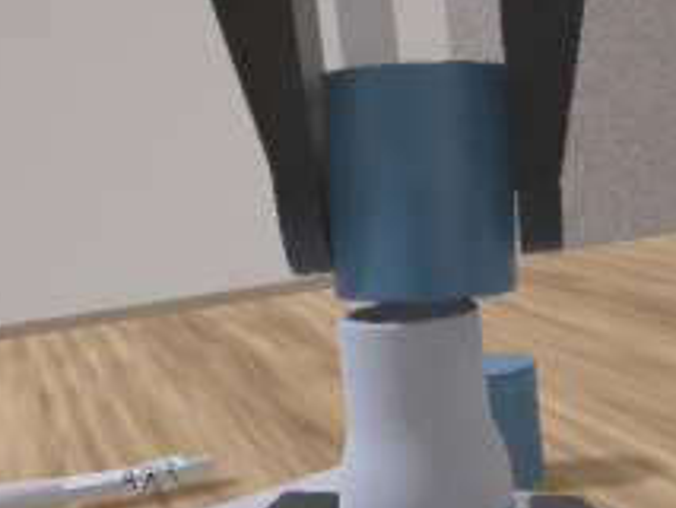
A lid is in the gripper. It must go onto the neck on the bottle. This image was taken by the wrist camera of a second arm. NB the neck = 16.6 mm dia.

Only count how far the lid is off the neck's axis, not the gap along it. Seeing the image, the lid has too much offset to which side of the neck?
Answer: The right

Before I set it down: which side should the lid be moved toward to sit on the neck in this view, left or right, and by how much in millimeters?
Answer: Left, 2 millimeters

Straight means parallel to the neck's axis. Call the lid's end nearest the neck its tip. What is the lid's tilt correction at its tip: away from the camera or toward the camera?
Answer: The tip needs 5° away from the camera.

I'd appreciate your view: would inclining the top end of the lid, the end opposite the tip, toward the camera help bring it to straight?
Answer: Yes

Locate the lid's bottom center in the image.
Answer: [425, 294]

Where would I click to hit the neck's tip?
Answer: [407, 310]

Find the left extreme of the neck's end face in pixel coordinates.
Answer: [335, 318]

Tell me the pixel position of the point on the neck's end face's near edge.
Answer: [408, 323]

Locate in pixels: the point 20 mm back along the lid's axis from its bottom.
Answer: [417, 116]

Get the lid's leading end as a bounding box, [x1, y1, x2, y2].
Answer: [334, 286, 517, 302]

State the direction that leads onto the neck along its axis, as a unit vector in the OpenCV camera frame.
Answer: [0.11, 0.96, 0.25]

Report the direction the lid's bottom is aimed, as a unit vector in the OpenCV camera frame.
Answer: [0.05, 0.99, 0.17]

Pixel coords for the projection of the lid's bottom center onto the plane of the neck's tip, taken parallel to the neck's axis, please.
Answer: [427, 307]
